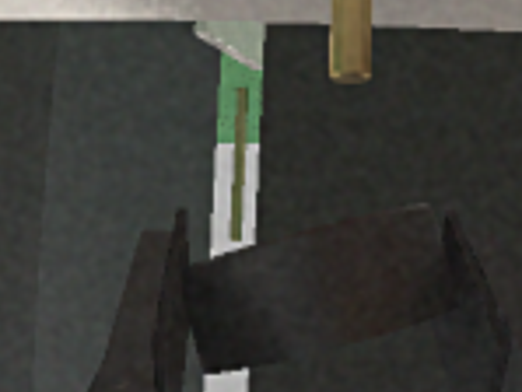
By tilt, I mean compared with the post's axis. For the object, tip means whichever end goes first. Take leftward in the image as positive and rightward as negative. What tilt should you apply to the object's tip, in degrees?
-17.3°
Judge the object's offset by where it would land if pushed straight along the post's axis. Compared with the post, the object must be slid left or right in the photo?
Right
